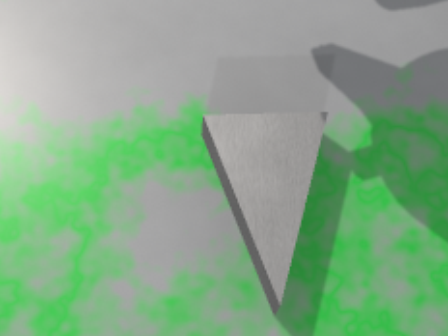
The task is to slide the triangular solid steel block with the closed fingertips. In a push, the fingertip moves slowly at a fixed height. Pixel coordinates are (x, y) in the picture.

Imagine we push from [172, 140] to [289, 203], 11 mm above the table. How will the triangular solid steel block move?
It slides along with almost no turn.
